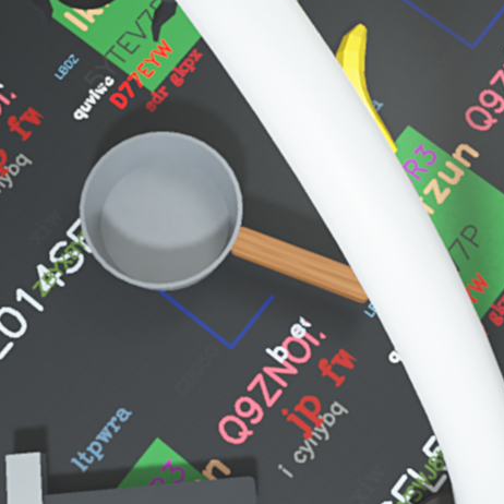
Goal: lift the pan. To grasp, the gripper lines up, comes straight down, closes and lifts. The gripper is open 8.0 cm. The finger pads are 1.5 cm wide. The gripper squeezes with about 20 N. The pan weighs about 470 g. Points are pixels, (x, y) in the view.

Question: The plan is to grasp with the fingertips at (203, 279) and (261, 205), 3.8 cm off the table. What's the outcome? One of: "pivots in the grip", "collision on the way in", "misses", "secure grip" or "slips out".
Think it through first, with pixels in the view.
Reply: Way in: a finger hits the pan at (198, 278).
Answer: collision on the way in
